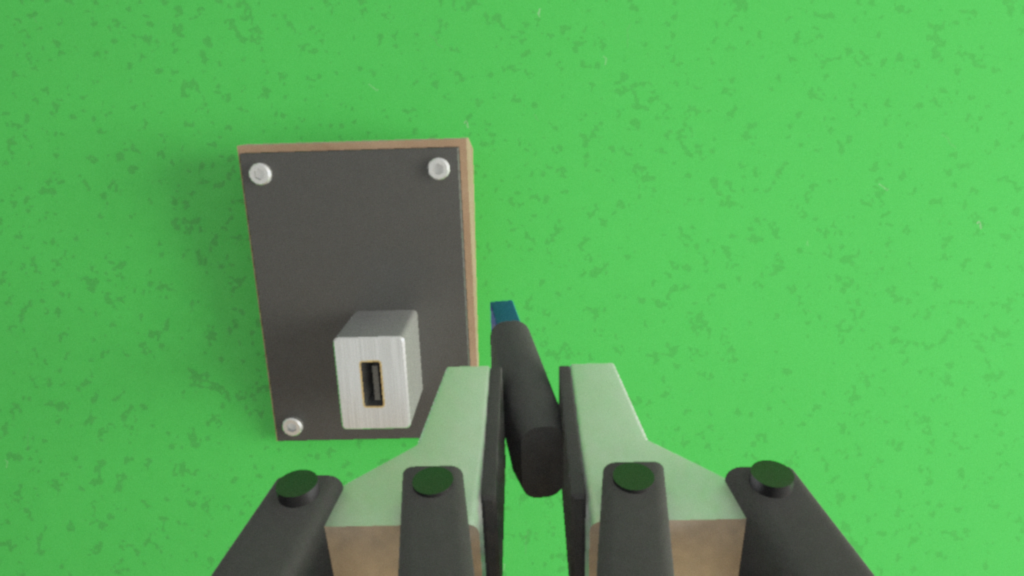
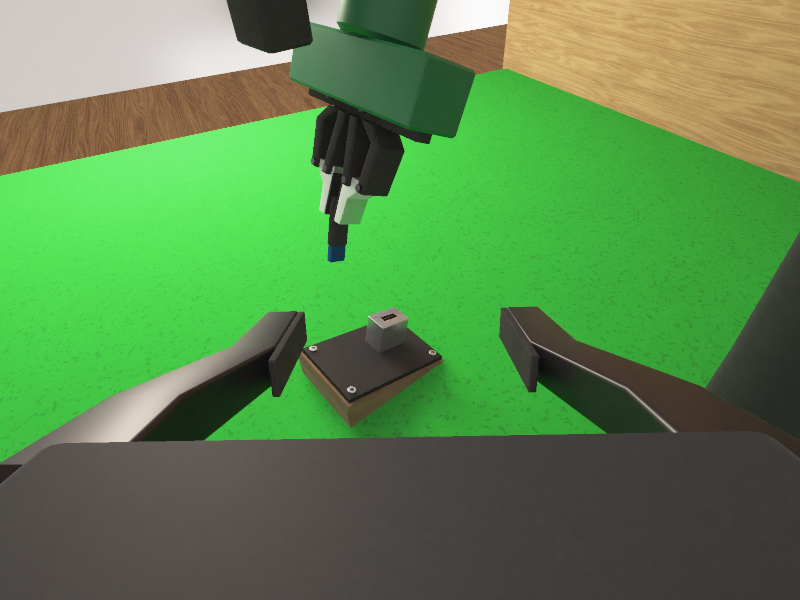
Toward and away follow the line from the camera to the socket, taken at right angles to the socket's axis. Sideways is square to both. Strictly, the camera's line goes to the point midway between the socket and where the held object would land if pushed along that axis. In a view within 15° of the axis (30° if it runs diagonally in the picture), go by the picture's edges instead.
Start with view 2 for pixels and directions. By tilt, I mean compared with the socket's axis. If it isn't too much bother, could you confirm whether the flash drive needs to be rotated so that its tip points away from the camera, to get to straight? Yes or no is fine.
Yes
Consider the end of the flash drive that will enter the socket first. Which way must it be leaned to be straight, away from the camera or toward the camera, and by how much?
Away from the camera, 10.0°
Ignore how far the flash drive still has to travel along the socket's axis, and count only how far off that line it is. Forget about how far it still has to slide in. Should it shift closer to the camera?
Yes
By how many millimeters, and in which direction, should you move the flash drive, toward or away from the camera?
10 mm toward the camera
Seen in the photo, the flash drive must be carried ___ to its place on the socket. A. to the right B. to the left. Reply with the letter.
A
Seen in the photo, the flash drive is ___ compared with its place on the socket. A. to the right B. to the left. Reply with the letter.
B
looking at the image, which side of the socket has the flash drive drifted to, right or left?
left
